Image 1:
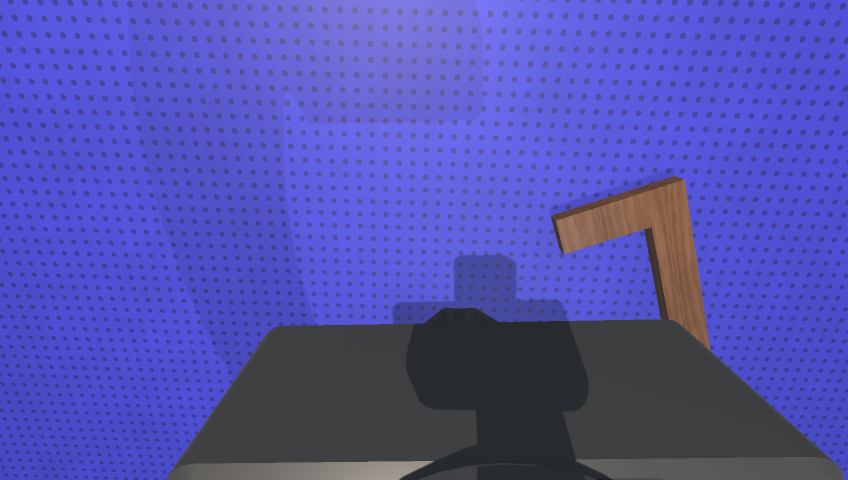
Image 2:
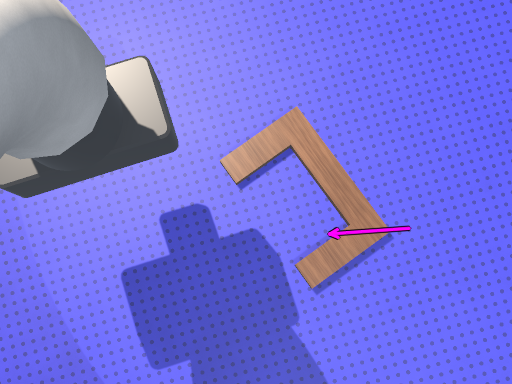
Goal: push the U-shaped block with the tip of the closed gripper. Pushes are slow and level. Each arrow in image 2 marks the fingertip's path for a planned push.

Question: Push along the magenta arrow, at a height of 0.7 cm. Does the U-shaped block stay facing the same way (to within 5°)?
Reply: No.
